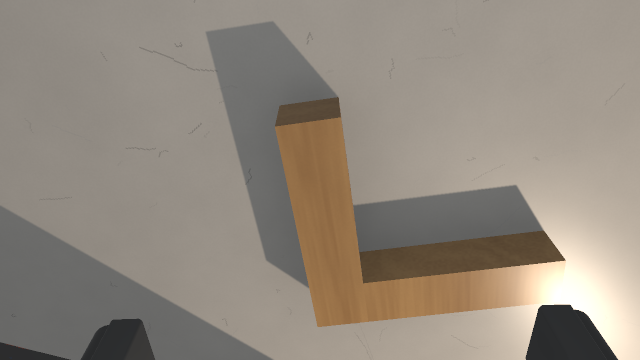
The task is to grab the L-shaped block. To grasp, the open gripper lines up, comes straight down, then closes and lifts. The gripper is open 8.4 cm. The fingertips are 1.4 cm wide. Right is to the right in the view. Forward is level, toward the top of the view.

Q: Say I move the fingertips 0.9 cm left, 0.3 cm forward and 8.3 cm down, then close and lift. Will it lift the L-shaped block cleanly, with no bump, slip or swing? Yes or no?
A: No

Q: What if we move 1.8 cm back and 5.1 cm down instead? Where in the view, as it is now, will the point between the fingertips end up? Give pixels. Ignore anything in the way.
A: [332, 256]

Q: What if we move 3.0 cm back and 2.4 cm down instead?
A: [334, 344]

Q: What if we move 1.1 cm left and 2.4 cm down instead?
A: [295, 266]

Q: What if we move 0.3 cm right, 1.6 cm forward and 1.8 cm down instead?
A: [350, 231]

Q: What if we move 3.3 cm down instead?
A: [335, 245]

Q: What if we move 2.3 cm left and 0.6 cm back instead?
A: [239, 356]

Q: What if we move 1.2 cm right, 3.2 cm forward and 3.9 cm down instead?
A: [383, 135]

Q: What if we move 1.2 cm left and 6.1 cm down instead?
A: [296, 194]
